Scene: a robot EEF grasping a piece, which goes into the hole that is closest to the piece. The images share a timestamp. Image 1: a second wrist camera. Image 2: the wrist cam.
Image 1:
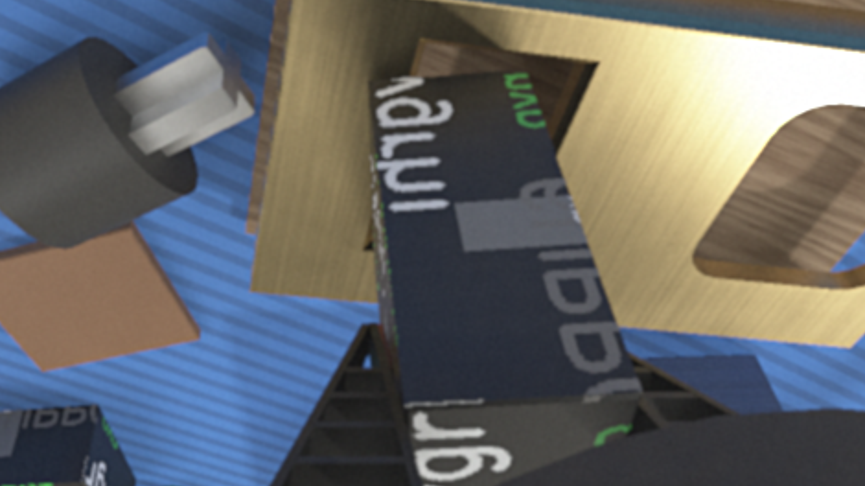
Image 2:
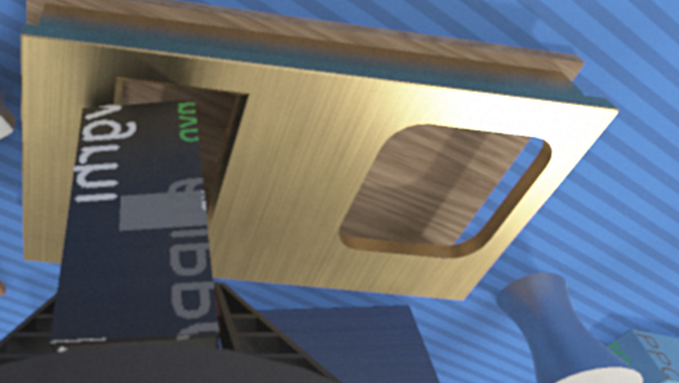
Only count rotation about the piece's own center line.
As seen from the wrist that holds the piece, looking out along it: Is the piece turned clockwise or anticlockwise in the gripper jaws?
anticlockwise
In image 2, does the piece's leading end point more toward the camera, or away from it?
away
